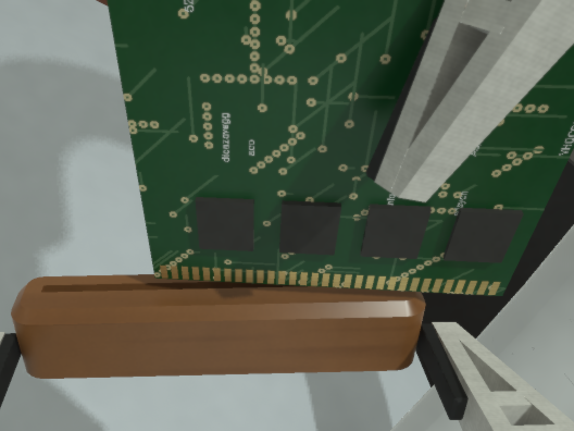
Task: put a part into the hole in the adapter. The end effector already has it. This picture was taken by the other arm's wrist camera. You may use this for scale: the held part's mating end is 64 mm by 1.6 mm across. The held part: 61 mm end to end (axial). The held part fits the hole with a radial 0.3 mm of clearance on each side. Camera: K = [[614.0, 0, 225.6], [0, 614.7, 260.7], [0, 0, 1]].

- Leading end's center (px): [324, 284]
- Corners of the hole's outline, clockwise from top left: [46, 285], [369, 278], [372, 285], [44, 292]
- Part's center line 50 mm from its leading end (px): [360, 29]
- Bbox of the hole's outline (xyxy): [44, 278, 372, 292]
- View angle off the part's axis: 41°
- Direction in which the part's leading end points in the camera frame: [0.03, 0.67, 0.74]
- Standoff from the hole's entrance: 2.7 mm
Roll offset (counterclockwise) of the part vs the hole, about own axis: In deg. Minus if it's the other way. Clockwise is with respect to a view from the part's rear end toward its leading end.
-7
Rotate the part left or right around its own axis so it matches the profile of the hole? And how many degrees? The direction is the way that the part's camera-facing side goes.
Right, 7°
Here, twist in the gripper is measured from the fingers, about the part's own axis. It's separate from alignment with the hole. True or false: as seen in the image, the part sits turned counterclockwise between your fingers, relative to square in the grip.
False
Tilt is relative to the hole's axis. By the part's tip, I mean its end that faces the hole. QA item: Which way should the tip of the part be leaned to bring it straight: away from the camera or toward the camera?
The tip should be leaned 13° toward the camera.
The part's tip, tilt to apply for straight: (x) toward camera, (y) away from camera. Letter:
x
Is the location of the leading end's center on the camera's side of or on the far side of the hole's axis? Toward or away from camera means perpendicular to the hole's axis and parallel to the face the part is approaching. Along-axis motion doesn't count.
Camera's side
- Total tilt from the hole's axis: 13°
